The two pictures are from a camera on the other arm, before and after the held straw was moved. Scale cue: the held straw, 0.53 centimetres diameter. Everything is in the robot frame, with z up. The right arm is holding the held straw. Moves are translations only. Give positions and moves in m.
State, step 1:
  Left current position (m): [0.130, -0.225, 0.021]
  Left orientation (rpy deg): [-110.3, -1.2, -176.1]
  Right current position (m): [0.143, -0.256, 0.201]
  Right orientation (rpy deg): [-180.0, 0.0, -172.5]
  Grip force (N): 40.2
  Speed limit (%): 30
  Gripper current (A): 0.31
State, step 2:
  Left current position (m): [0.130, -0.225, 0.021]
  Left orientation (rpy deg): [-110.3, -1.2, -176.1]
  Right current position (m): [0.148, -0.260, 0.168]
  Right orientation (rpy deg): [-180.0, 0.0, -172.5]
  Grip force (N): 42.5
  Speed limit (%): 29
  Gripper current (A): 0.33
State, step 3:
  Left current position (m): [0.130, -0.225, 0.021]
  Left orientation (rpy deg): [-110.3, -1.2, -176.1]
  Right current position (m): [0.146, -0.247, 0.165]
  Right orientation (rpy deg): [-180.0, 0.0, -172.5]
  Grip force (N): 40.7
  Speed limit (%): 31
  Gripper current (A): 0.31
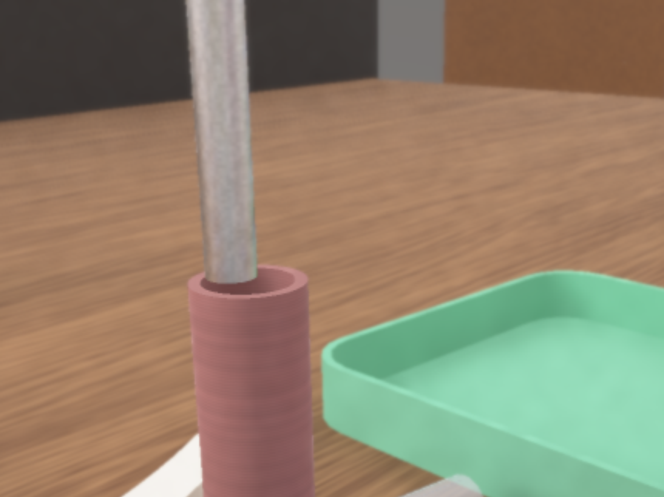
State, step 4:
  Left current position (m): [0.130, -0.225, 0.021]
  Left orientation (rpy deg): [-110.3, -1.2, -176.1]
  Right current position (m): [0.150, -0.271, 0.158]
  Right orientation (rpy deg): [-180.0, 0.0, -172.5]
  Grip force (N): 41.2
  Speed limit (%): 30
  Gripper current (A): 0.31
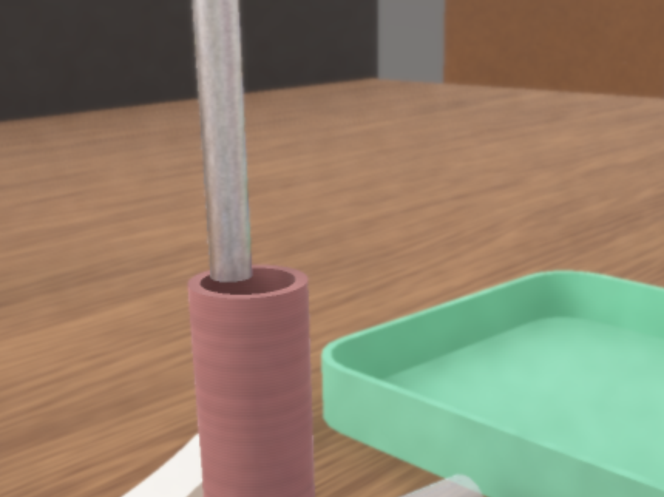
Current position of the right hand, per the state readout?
[0.150, -0.271, 0.158]
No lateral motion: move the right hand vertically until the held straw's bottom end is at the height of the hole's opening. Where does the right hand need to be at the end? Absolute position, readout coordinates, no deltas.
[0.150, -0.271, 0.158]
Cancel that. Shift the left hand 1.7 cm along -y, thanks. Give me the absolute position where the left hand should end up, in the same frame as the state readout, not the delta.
[0.130, -0.242, 0.021]
